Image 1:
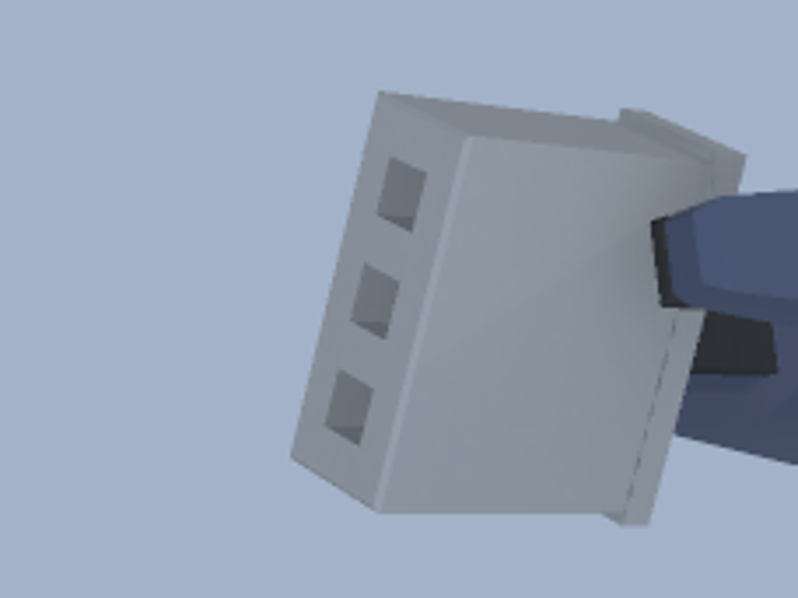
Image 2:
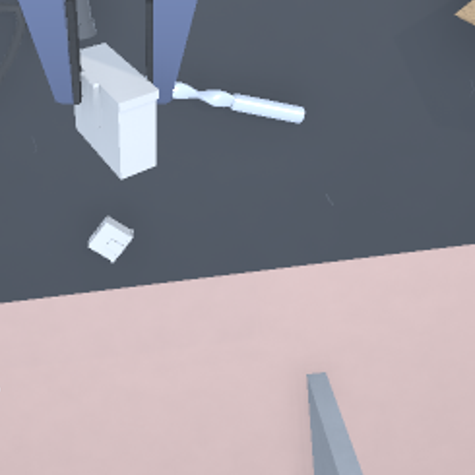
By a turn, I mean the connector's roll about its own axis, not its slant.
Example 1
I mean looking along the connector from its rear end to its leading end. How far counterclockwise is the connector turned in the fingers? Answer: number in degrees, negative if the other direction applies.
32

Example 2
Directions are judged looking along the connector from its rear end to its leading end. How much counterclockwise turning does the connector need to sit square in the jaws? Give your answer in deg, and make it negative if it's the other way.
-32

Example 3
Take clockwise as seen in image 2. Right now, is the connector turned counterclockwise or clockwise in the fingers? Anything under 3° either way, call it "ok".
counterclockwise

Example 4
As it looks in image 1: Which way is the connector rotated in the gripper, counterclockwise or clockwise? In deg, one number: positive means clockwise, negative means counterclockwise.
32
